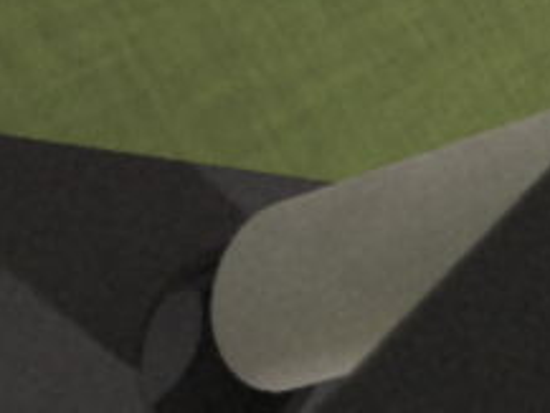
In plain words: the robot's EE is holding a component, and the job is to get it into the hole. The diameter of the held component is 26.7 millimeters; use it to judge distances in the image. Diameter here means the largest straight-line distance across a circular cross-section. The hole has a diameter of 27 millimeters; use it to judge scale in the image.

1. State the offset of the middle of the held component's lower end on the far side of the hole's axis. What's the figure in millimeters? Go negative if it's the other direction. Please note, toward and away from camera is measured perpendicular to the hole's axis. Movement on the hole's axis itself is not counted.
1.0
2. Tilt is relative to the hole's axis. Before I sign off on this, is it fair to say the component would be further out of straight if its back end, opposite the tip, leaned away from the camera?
Yes
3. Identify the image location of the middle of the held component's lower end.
(291, 290)
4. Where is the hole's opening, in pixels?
(240, 340)
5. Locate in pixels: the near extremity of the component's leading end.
(215, 337)
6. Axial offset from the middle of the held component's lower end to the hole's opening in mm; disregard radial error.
14.4 mm
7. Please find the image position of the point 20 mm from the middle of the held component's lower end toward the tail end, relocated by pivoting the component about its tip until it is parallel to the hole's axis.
(369, 244)
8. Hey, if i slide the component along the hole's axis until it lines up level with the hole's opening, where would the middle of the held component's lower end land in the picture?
(239, 321)
